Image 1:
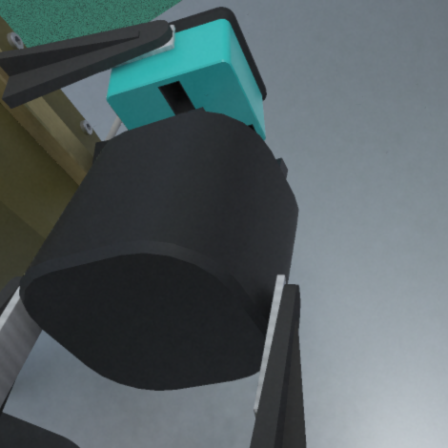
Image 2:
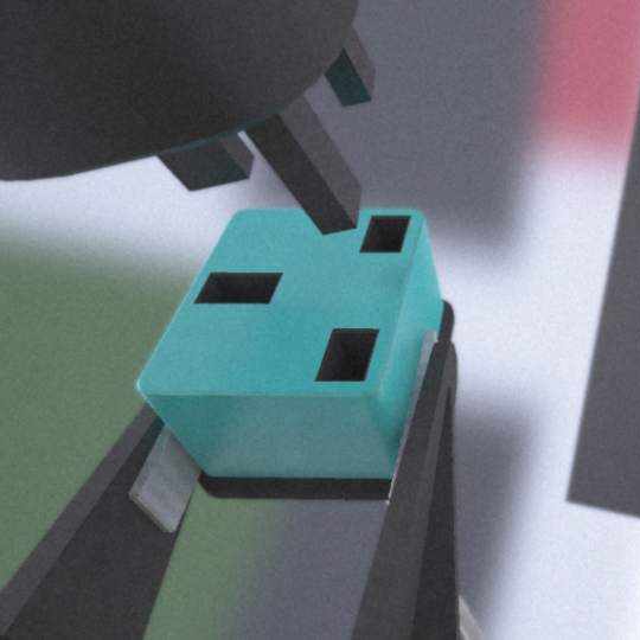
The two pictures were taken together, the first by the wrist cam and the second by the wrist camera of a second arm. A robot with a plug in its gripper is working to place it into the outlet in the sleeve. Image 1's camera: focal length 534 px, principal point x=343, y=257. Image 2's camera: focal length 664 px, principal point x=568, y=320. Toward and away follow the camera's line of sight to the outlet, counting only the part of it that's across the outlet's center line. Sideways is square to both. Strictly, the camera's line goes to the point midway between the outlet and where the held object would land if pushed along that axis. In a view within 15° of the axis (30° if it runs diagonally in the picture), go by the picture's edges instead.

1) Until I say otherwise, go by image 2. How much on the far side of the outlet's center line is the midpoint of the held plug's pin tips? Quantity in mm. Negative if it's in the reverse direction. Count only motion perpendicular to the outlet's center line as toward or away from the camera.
7.0
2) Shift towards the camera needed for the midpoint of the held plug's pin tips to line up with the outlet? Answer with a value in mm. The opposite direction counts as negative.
7.0
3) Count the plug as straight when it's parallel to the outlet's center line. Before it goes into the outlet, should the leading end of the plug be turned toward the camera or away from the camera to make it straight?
toward
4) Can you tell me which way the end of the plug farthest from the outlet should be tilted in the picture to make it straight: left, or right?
Right
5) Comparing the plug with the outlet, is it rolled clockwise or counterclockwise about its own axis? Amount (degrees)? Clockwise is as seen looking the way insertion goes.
counterclockwise, 6°
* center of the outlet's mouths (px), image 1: x=190, y=121
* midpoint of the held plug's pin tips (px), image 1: x=219, y=146
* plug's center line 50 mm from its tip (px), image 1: x=164, y=298
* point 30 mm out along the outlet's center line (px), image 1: x=188, y=202
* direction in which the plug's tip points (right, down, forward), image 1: [0.04, -0.71, 0.70]
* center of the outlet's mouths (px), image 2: x=296, y=288
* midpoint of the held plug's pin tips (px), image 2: x=281, y=164
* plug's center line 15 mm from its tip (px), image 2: x=203, y=59
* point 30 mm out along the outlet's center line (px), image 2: x=199, y=68
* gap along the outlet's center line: 13.5 mm
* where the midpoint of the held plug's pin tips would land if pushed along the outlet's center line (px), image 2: x=313, y=247
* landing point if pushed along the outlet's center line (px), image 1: x=218, y=112
